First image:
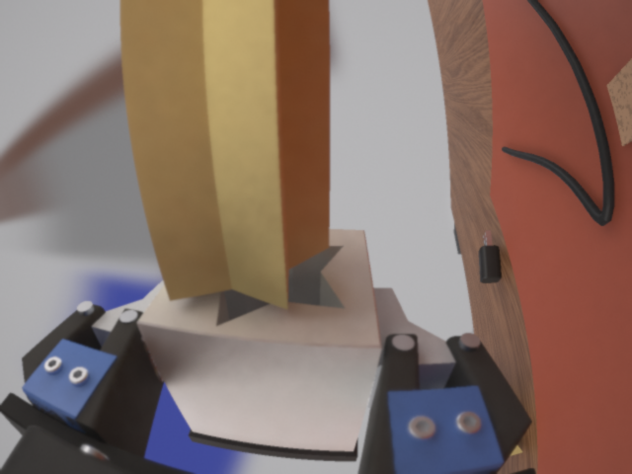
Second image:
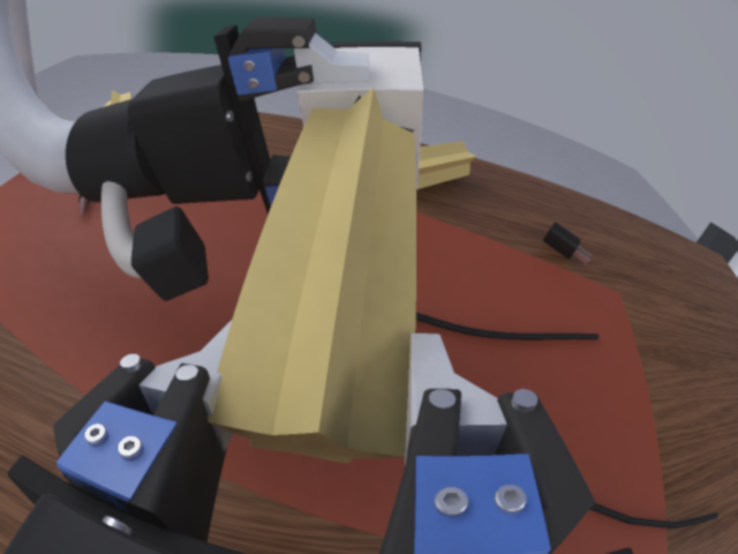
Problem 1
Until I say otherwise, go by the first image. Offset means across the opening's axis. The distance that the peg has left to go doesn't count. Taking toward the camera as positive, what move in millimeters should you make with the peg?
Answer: 1.3 mm

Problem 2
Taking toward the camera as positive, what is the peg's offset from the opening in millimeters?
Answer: -1.3 mm

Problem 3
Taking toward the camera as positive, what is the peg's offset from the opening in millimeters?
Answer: -1.3 mm

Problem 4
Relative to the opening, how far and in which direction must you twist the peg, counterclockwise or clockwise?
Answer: Twist it 17° counterclockwise.

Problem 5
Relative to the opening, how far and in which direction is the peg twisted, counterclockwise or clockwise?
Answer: It's twisted 17° clockwise.

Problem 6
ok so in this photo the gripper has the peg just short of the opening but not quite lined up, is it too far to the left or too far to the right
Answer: too far to the left

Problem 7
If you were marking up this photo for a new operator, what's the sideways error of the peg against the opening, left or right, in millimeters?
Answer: Left, 6.1 mm
